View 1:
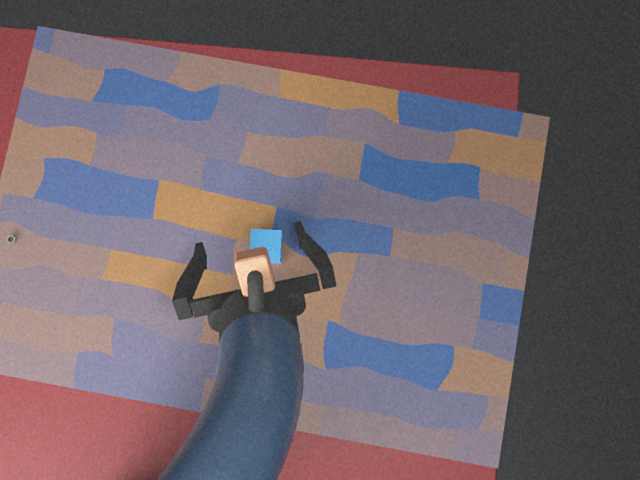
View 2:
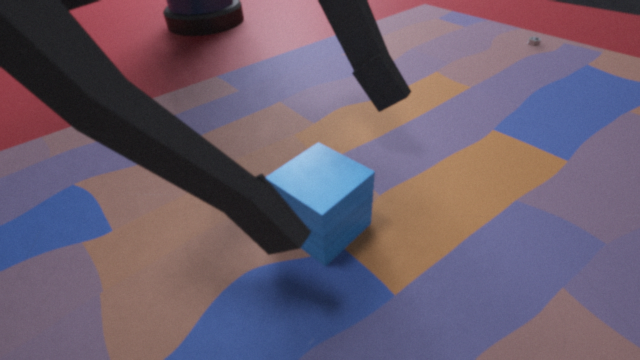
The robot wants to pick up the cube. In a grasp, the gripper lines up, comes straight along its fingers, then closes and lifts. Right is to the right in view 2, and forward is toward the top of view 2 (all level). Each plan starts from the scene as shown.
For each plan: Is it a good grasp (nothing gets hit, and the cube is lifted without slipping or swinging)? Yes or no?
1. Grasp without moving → Yes
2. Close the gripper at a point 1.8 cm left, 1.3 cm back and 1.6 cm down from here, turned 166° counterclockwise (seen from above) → Yes
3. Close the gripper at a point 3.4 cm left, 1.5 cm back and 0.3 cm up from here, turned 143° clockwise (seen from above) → No
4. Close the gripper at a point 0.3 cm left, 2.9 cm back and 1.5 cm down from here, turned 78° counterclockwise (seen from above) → Yes
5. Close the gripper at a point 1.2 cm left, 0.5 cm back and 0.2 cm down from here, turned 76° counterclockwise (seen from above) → Yes
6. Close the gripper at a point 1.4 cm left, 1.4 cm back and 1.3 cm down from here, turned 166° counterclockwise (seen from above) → Yes
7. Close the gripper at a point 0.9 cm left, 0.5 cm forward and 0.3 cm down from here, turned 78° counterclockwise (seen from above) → Yes
